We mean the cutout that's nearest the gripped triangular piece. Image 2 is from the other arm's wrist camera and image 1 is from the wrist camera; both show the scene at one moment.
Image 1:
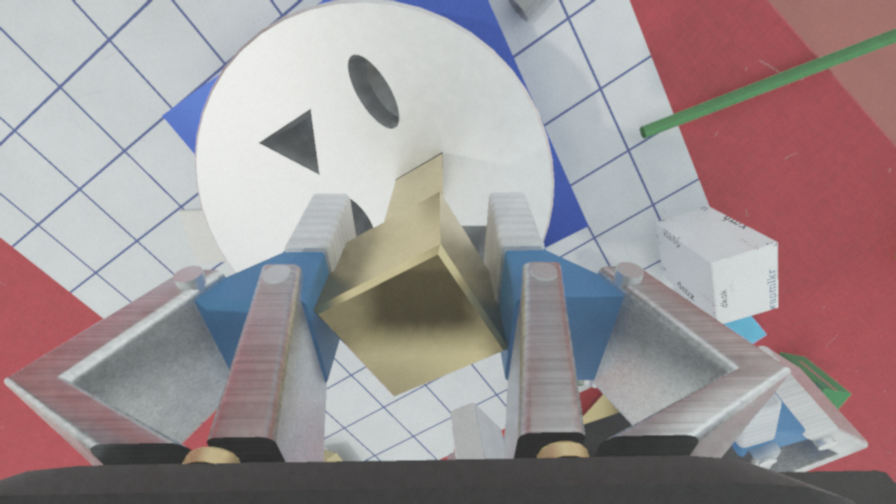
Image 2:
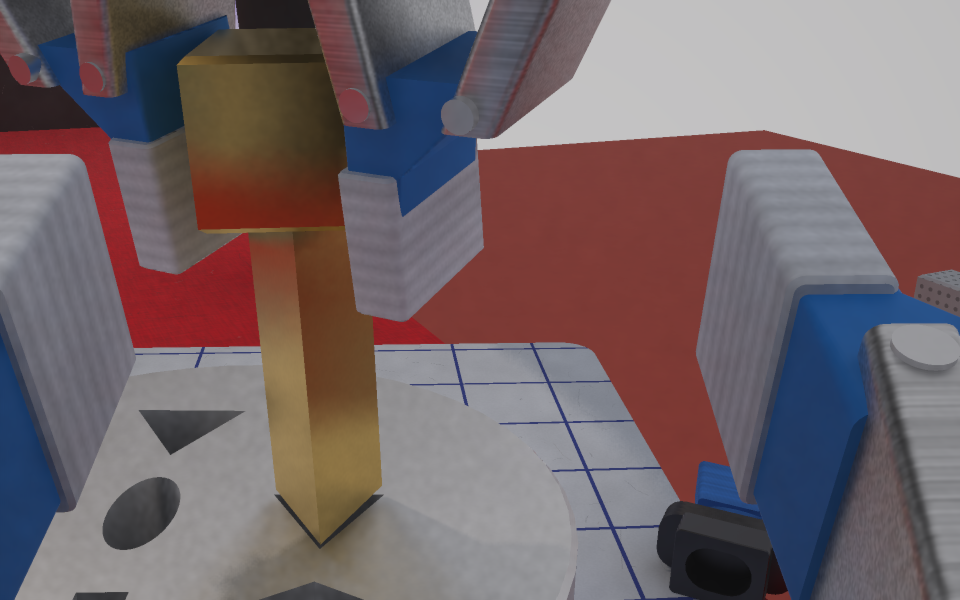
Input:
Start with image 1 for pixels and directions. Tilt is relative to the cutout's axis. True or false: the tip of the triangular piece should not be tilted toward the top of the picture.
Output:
True

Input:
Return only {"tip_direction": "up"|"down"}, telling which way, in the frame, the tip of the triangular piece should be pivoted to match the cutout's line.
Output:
{"tip_direction": "down"}
